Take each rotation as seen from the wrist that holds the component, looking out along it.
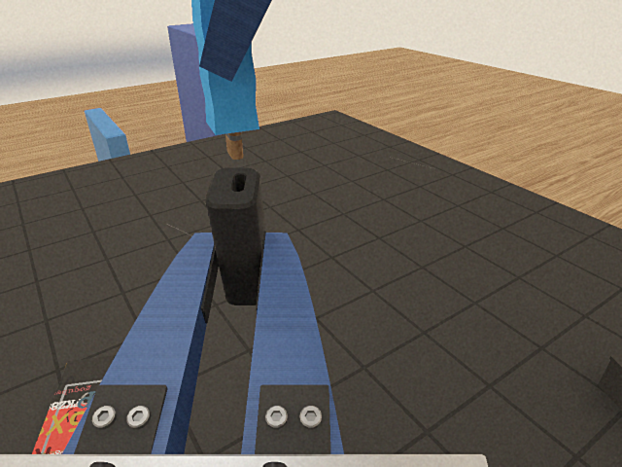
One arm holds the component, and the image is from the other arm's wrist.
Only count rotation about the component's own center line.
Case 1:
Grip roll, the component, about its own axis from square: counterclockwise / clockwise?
Counterclockwise
